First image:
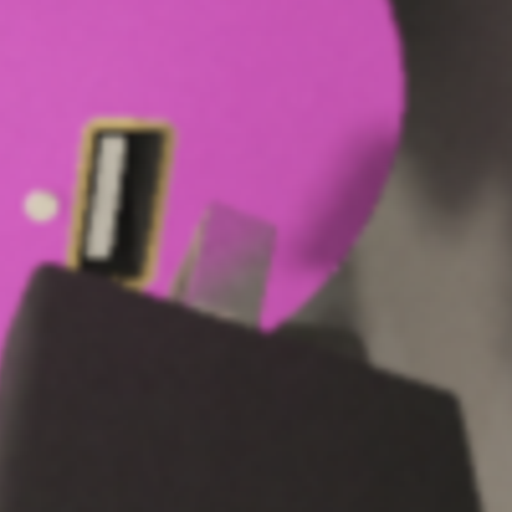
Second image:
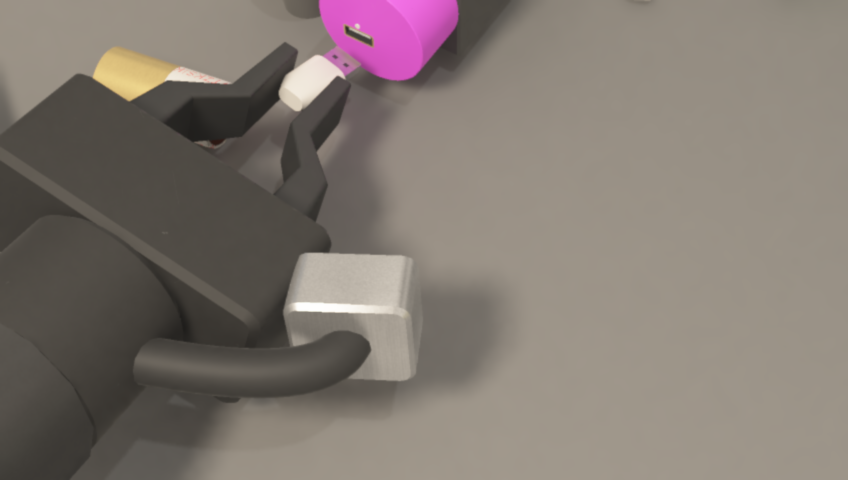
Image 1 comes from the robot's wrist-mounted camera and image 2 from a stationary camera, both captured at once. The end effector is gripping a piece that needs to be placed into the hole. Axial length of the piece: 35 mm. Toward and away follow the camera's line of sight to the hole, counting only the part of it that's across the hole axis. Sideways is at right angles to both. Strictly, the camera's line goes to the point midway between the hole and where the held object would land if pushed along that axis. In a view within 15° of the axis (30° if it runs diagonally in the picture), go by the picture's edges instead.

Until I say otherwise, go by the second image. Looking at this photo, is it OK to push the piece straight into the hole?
No. Tilt the piece's back end 10° right and 13° farther from the camera, pivoting on its tip. Roll it 13° counterclockwise, as seen from its back end. Move the piece 2.8 mm left and 4.2 mm closer to the camera. Then push it straight in.
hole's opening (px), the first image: (119, 205)
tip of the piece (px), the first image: (211, 279)
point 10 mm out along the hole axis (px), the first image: (136, 299)
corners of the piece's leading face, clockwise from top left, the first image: (211, 196), (279, 222), (210, 358), (146, 333)
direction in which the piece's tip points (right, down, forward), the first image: [0.11, -0.46, 0.88]
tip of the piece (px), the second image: (348, 59)
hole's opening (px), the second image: (358, 35)
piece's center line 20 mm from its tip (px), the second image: (315, 81)
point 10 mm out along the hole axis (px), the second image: (343, 52)
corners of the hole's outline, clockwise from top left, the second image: (344, 24), (372, 37), (372, 46), (345, 34)
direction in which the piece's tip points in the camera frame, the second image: [0.55, -0.52, 0.66]
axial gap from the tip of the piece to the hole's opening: 8.2 mm
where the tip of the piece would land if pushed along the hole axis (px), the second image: (360, 45)
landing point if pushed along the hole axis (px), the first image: (193, 204)
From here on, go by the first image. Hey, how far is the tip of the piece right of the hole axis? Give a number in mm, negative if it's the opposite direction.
4.9
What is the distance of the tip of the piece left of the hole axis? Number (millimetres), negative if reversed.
-4.9
